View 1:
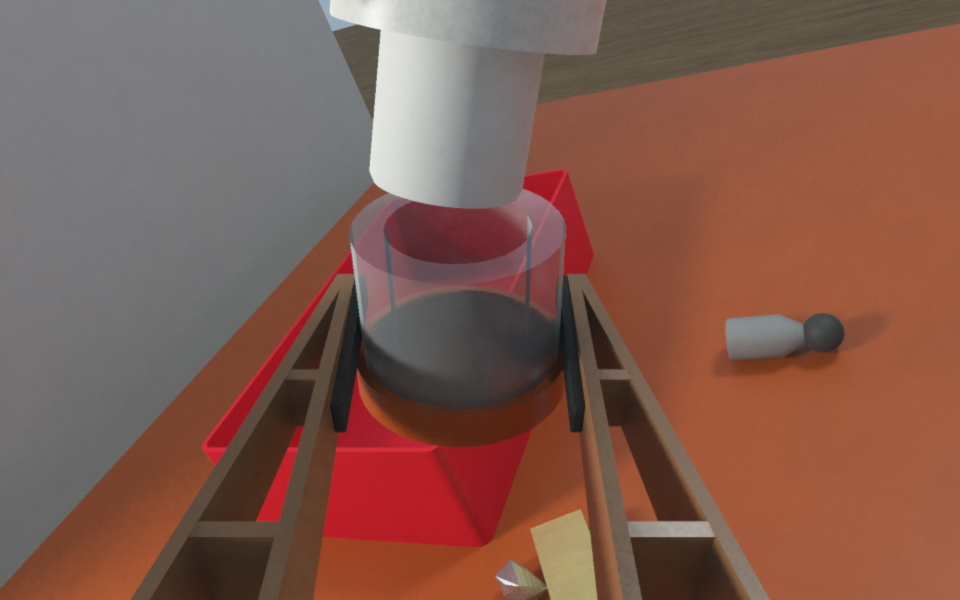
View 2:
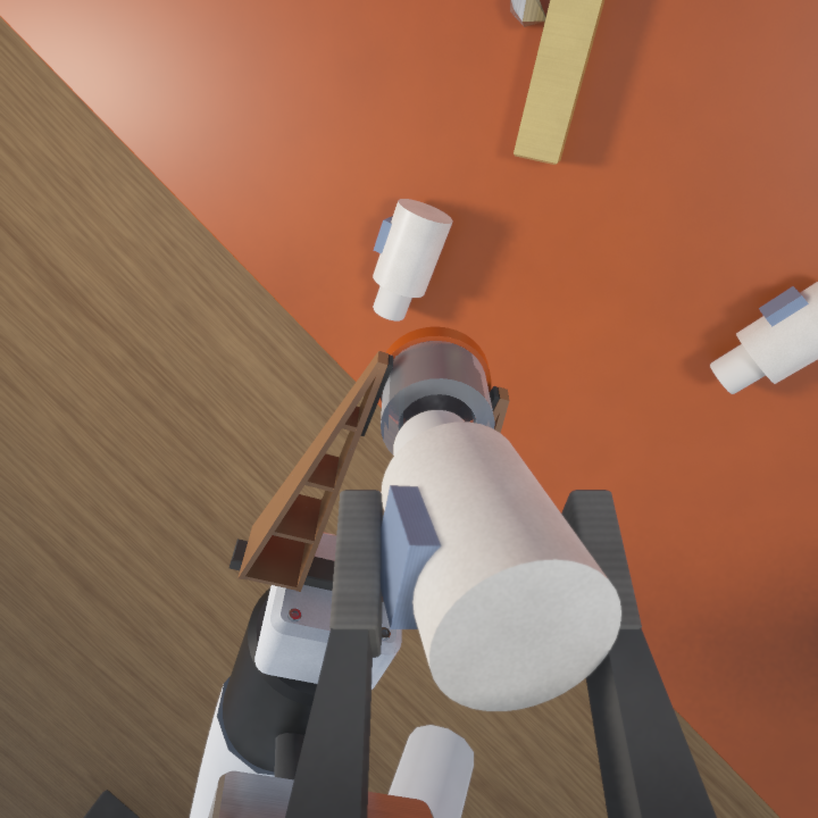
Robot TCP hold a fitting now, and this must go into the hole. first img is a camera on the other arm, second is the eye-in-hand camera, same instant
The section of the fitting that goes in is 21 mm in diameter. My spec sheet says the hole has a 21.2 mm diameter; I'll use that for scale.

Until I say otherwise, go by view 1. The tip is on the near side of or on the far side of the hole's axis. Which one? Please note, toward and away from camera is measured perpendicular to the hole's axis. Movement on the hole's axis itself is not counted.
Near side
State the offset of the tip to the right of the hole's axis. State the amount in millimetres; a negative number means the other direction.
-1.5
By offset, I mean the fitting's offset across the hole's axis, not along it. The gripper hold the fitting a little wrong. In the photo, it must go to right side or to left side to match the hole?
Right side
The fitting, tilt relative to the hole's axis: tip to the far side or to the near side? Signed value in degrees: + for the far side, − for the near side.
-10
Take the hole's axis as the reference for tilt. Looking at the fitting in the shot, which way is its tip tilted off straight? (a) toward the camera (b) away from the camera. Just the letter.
a
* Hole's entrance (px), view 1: [457, 225]
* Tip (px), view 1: [445, 185]
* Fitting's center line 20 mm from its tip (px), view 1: [464, 32]
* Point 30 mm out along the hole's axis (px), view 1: [450, 7]
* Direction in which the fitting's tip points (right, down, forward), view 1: [-0.14, 0.91, 0.40]
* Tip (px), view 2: [432, 444]
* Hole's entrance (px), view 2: [437, 427]
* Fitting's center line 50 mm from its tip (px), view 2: [493, 570]
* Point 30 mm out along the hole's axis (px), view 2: [442, 502]
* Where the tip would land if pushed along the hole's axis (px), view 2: [431, 429]
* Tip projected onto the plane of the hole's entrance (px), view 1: [447, 229]
